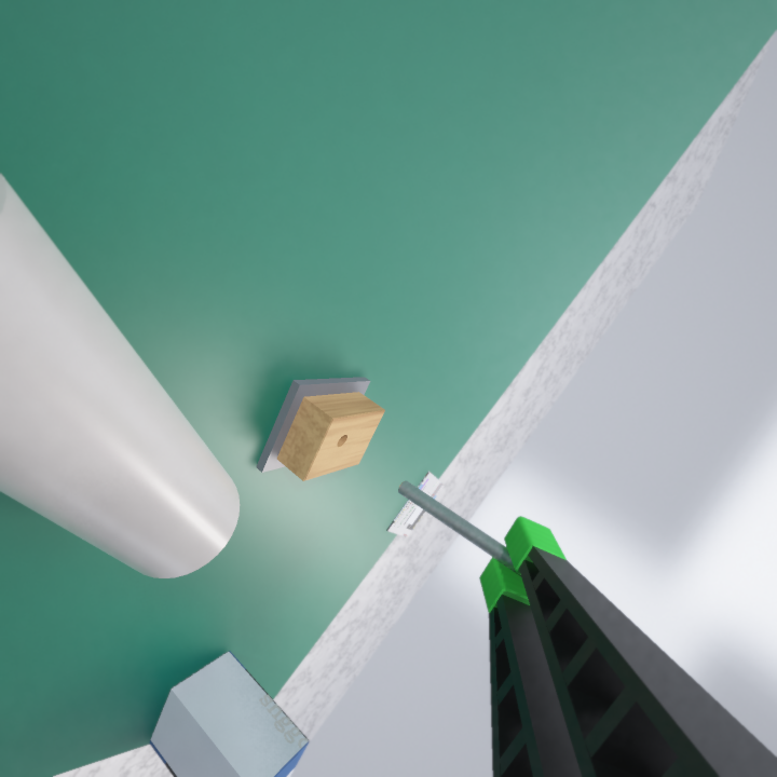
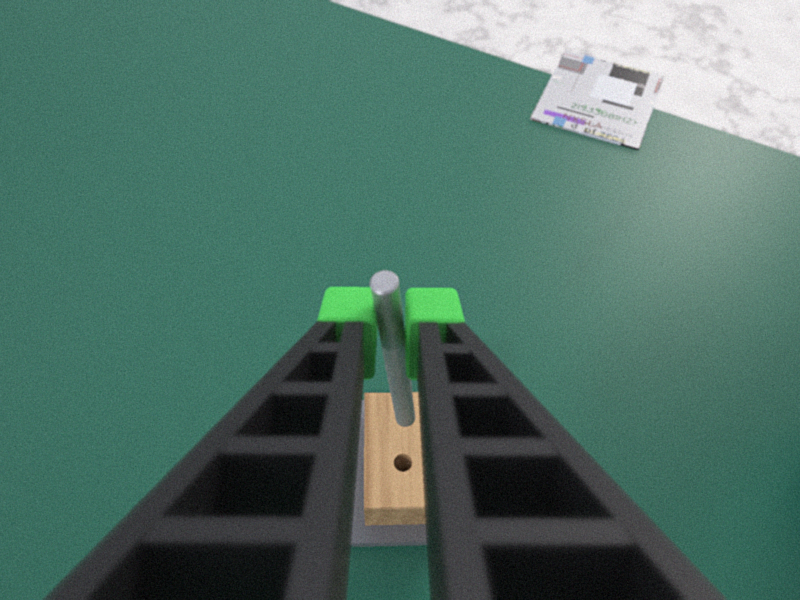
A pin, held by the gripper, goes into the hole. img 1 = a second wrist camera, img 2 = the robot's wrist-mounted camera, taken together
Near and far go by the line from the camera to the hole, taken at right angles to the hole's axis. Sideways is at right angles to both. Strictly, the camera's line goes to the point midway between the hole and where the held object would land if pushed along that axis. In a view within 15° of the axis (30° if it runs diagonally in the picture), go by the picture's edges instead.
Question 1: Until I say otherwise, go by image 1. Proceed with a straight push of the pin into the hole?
No. Swing the pin's back end 3° down in the image and 5° away from the camera, pivoting on its tip. Then push it straight in.
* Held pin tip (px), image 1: (402, 486)
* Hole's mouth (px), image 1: (342, 440)
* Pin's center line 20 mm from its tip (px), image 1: (451, 519)
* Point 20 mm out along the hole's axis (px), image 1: (384, 472)
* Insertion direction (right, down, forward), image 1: [-0.76, -0.51, 0.41]
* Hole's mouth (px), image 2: (402, 462)
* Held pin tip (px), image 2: (405, 418)
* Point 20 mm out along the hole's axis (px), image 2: (404, 432)
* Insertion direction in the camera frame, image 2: [-0.02, 0.59, 0.81]
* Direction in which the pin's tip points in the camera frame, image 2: [0.07, 0.54, 0.84]
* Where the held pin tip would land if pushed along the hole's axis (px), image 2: (403, 462)
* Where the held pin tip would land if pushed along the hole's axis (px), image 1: (342, 441)
